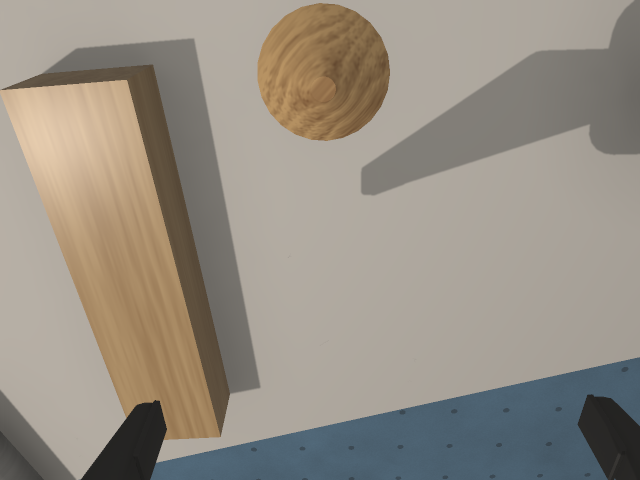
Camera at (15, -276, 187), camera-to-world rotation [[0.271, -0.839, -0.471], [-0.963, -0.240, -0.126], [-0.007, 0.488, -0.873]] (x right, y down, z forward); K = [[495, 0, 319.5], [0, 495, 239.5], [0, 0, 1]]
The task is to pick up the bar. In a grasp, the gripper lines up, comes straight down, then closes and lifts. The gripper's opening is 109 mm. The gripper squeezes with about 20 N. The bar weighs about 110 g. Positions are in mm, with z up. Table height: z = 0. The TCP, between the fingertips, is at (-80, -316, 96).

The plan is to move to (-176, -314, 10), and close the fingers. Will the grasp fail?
Yes.
